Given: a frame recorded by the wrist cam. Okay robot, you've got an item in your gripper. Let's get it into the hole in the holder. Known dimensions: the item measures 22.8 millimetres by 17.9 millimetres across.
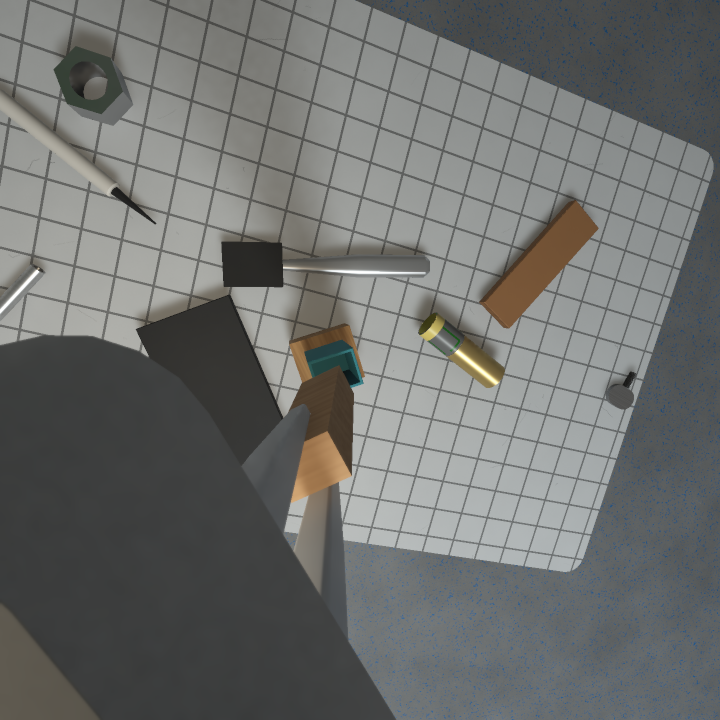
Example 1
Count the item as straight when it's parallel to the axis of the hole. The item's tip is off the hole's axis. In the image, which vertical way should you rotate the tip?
Down
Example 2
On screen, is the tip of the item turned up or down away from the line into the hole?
up
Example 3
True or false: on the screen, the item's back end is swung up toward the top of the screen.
False
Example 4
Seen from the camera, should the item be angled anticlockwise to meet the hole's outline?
No
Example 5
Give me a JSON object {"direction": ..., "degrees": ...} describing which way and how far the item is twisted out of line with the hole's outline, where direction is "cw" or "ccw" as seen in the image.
{"direction": "ccw", "degrees": 10}
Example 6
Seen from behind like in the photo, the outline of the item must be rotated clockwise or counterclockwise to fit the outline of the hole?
clockwise
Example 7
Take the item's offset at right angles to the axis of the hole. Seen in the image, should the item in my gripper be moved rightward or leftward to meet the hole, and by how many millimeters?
Rightward, 5.7 mm
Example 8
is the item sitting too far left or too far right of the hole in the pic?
too far left
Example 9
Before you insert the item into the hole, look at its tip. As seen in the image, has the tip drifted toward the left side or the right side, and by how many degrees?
The right side, 10 degrees
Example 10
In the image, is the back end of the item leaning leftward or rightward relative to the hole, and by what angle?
Leftward, 10°
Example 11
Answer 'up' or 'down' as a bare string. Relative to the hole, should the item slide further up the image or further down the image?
up
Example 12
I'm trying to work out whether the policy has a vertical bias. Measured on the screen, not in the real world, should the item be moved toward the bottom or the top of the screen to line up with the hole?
Top
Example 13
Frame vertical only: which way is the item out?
Toward the bottom
